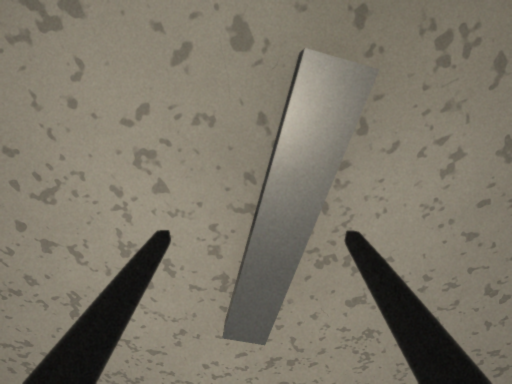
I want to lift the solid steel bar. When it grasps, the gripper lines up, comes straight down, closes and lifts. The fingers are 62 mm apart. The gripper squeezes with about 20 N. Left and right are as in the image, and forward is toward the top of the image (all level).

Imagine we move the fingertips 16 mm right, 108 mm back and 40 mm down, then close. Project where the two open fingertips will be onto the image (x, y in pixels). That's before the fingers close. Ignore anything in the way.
[236, 328] and [324, 329]

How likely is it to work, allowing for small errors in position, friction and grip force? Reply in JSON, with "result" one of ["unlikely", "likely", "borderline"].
{"result": "unlikely"}

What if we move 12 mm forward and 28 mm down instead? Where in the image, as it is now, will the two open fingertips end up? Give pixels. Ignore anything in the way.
[188, 176] and [327, 176]

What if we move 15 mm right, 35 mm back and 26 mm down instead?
[226, 262] and [345, 262]

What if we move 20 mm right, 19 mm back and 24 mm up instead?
[220, 335] and [431, 336]

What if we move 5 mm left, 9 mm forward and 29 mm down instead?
[177, 180] and [315, 181]
